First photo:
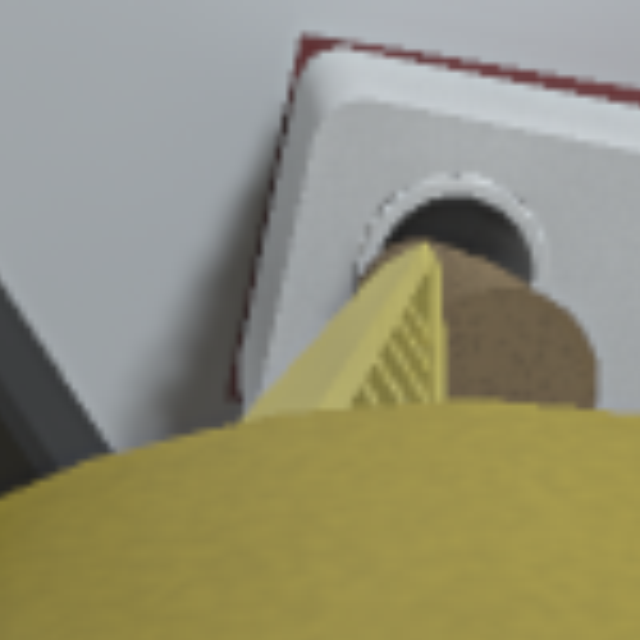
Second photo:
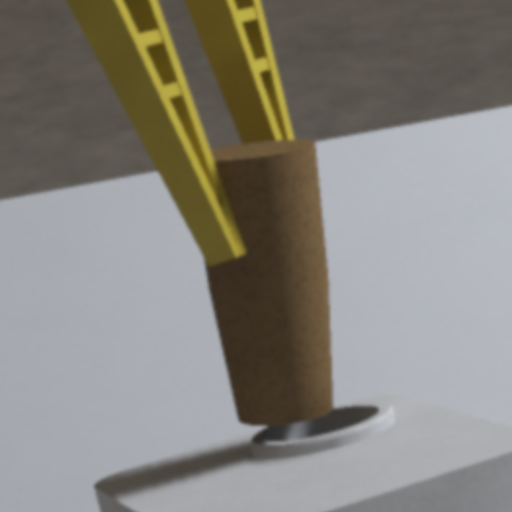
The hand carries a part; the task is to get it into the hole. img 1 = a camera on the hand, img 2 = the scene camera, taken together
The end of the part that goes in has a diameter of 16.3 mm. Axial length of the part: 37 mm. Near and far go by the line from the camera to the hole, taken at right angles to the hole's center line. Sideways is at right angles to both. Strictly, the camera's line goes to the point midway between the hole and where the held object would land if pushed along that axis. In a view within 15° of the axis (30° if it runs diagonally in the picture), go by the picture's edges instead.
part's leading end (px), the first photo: (416, 303)
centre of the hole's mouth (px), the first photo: (454, 273)
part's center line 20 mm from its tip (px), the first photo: (458, 346)
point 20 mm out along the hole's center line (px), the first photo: (481, 326)
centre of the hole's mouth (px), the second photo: (320, 423)
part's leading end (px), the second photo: (285, 413)
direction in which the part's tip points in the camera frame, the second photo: [0.10, 0.98, 0.20]
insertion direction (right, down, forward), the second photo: [0.21, 0.96, 0.16]
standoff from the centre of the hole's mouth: 2.0 mm
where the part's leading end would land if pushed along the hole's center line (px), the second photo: (289, 427)
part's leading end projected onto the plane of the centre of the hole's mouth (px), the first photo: (414, 298)
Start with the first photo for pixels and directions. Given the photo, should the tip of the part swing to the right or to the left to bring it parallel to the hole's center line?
right
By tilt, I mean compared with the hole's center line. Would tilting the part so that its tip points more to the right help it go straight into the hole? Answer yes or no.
yes
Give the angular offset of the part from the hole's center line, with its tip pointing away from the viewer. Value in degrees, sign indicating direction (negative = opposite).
1.4
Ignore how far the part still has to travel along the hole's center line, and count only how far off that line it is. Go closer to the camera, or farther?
Closer.
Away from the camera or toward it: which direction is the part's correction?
Toward the camera.
